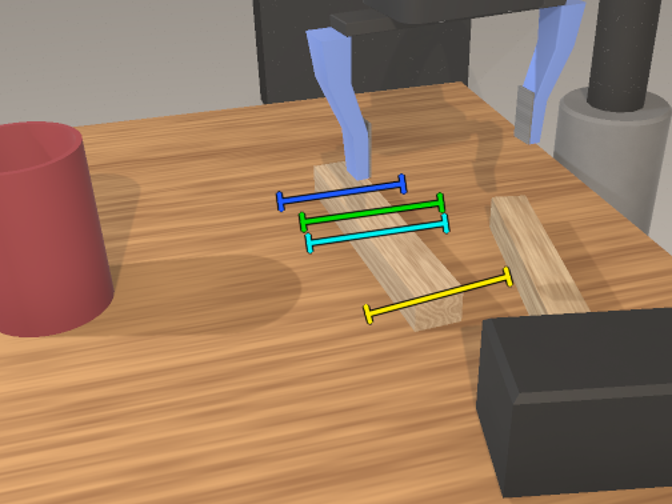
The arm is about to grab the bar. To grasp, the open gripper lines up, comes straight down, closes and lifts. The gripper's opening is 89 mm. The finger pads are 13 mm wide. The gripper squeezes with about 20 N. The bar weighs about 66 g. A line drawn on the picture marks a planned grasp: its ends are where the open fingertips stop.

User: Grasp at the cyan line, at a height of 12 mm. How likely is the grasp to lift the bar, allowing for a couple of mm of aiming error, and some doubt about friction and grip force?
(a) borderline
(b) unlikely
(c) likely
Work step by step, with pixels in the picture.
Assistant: Open fingertips: (309, 243) and (445, 223)
Way in: clear.
The fingers overlap it by 10 mm from their tips.
Width at the pads: 28 mm
Once gripped, the pads press on it about 5° from head-on.
Weight: about 66 g
Center of mass: (378, 234), 1 mm horizontally from the middle of where it's gripped
The pads can hold that.
Answer: c
